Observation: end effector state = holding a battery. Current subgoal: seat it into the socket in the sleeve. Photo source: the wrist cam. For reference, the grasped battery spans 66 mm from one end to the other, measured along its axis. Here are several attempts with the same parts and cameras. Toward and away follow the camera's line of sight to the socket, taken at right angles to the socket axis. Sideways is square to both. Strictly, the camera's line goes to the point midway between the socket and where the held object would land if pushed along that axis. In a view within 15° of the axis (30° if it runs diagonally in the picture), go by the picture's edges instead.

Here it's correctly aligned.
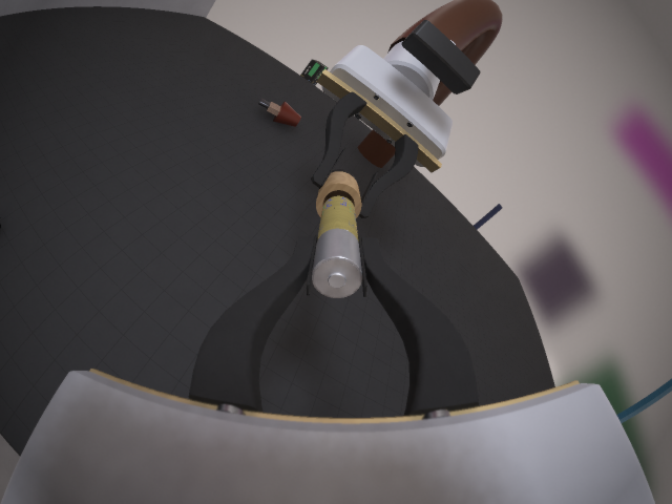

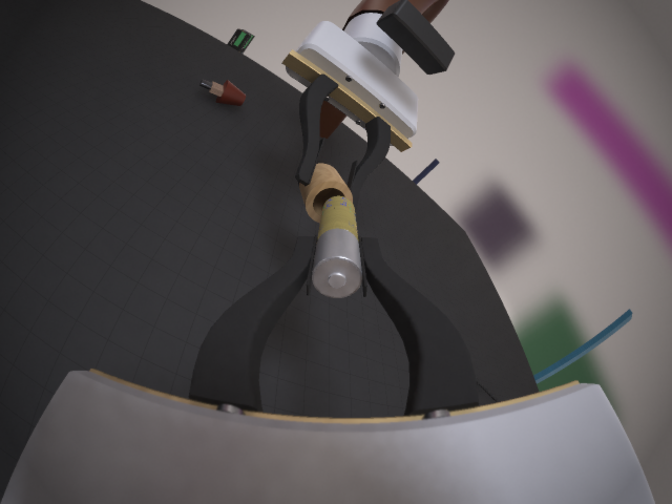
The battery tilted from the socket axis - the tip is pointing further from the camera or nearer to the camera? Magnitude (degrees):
further, 13°
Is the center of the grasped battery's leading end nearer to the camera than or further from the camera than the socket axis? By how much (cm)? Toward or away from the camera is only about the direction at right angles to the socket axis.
further, 0.54 cm
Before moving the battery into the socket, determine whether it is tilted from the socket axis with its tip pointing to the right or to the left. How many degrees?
right, 10°
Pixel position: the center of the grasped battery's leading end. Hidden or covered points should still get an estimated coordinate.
[338, 211]

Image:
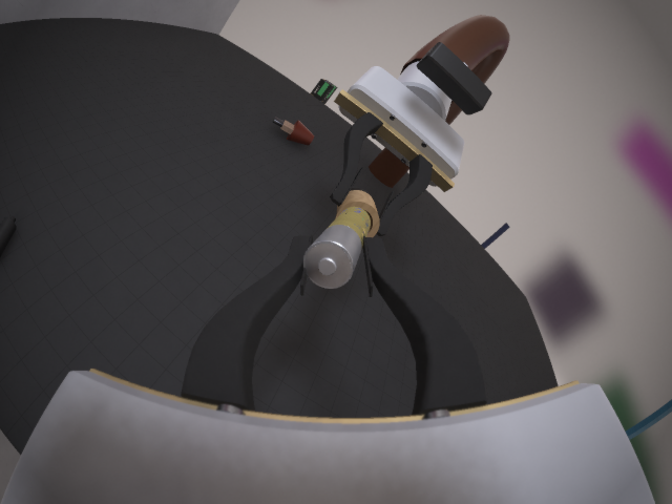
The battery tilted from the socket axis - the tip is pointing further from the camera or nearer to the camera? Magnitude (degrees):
further, 7°
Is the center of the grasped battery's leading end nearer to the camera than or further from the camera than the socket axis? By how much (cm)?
nearer, 0.43 cm
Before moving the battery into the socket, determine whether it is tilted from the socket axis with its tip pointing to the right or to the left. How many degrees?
right, 9°
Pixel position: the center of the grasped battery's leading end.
[354, 222]
